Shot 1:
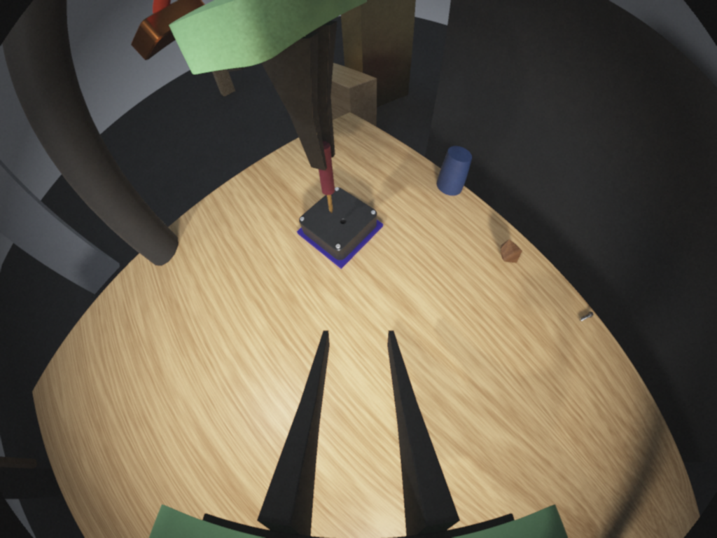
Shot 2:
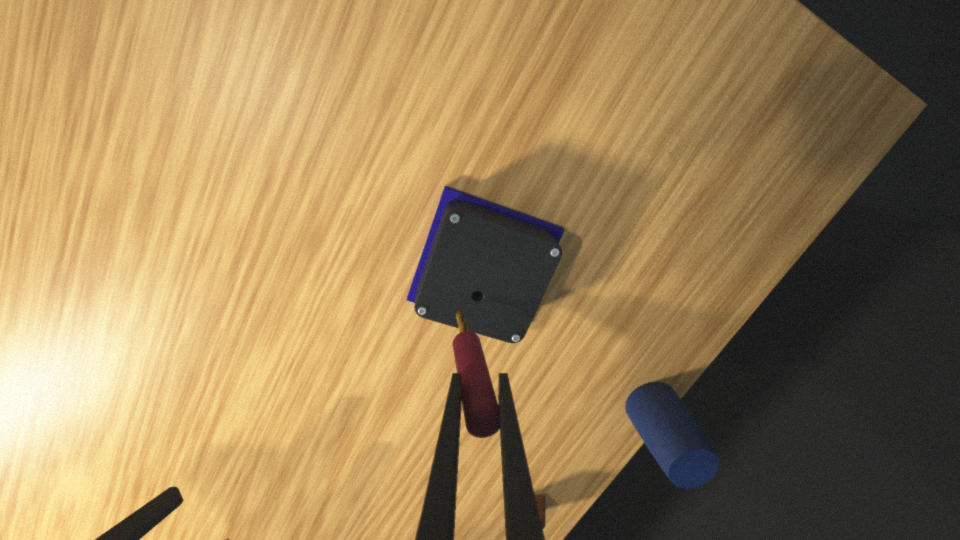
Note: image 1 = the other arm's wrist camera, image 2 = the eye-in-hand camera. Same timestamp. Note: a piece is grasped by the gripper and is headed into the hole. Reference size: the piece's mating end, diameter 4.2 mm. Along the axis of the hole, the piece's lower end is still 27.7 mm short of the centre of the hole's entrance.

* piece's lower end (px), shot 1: (331, 213)
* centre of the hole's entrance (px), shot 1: (343, 221)
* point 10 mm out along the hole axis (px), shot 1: (342, 216)
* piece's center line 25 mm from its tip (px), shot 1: (329, 197)
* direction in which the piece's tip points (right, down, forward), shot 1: [0.01, 0.49, 0.87]
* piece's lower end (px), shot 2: (458, 309)
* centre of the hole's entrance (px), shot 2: (477, 296)
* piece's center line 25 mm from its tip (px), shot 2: (464, 333)
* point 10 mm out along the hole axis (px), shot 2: (478, 304)
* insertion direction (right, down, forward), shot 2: [-0.07, -0.38, 0.92]
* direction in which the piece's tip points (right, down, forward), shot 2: [-0.15, -0.37, 0.92]
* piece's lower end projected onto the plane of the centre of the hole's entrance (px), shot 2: (457, 287)
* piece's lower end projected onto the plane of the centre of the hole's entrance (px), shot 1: (334, 227)
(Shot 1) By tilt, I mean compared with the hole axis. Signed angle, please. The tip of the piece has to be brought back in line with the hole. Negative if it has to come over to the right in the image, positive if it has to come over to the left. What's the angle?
-2°
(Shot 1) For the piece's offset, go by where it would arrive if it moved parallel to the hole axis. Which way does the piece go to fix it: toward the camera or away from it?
Away from the camera, 6.9 mm.
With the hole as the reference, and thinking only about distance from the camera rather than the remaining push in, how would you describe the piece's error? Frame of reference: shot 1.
Closer to the camera than the target
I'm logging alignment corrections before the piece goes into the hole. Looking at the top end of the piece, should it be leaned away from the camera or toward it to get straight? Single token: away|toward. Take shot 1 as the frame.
toward
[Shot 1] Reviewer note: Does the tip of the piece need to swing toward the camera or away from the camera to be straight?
The tip needs to swing 4° away from the camera.
